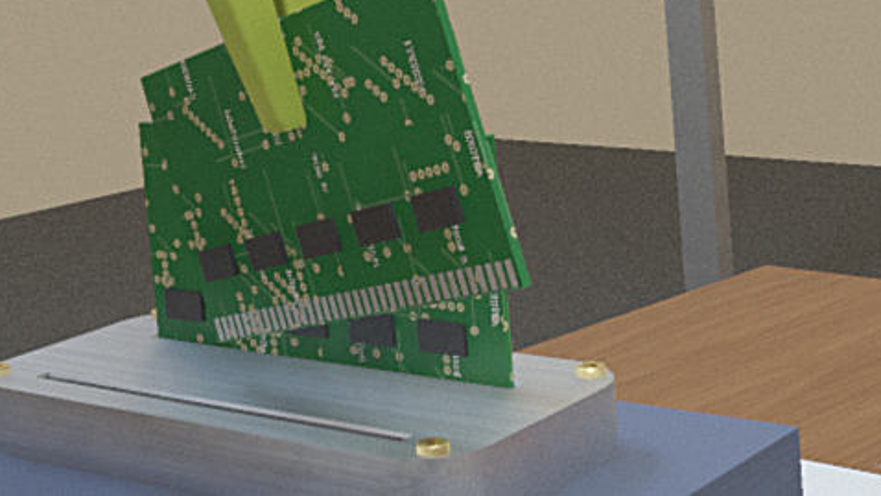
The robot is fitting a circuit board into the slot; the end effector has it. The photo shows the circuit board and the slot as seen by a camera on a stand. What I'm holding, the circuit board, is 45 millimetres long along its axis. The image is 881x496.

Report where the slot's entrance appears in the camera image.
x=208, y=403

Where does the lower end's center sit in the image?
x=357, y=317

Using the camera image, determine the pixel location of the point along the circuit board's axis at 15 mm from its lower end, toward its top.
x=327, y=218

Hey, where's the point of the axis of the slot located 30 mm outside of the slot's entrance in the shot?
x=191, y=215

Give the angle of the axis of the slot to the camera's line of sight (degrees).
74

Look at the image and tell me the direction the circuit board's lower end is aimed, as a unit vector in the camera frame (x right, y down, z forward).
[0.28, 0.95, -0.11]

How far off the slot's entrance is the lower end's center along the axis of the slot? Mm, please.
16.2 mm

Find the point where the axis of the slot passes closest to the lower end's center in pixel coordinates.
x=199, y=302

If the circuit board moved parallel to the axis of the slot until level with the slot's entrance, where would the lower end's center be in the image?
x=366, y=425

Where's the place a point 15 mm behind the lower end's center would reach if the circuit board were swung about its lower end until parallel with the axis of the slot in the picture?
x=348, y=216

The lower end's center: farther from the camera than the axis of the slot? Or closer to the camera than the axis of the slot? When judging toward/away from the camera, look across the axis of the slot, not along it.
Closer

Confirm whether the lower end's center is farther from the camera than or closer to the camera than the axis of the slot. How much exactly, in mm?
18.1 mm closer

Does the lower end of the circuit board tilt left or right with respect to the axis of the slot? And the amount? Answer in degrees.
11 degrees right

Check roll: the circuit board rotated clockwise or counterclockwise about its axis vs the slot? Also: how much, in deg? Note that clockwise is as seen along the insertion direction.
12 degrees clockwise

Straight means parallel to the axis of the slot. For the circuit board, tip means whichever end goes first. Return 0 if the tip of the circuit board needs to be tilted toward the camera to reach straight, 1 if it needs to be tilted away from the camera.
1

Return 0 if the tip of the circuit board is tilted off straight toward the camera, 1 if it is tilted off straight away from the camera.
0
